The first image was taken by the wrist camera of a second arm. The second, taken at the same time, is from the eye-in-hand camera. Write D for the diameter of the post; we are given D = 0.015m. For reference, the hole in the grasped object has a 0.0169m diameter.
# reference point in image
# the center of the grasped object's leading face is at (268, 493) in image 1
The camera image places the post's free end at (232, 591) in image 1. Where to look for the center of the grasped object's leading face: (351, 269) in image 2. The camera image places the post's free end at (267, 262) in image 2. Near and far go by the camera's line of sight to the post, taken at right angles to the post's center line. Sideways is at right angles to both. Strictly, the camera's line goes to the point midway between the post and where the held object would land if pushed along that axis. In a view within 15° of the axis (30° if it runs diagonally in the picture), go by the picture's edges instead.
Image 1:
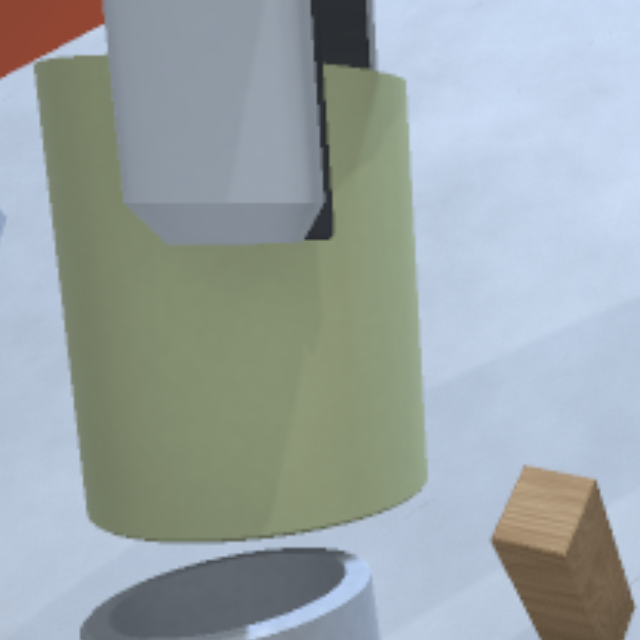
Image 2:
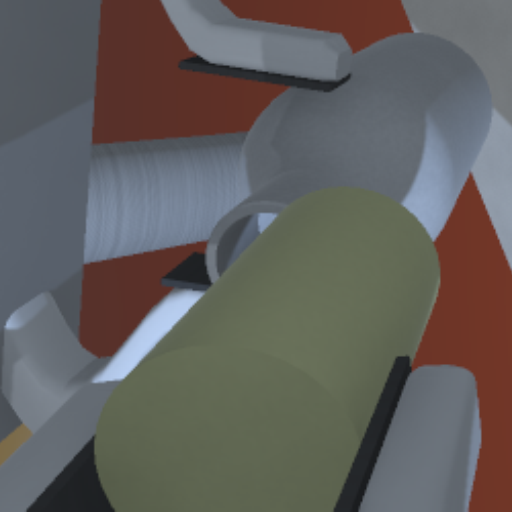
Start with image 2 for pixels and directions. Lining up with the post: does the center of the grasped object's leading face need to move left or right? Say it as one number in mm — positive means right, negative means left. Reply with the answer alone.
-8
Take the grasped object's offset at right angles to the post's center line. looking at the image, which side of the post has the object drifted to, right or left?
right
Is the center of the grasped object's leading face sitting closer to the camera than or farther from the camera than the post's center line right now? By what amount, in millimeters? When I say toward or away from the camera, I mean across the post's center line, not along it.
7 mm closer
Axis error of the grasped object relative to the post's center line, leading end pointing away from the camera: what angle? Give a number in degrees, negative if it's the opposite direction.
-3
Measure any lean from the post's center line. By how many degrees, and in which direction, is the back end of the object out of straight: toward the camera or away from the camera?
3°, away from the camera
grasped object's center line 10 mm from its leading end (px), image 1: (255, 344)
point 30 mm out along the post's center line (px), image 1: (139, 41)
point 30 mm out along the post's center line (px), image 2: (81, 454)
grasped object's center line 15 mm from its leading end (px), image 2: (295, 358)
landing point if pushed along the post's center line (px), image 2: (359, 257)
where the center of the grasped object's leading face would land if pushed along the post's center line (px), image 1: (274, 532)
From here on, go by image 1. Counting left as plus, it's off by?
-3 mm
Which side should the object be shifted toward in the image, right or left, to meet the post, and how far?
Left, 3 mm
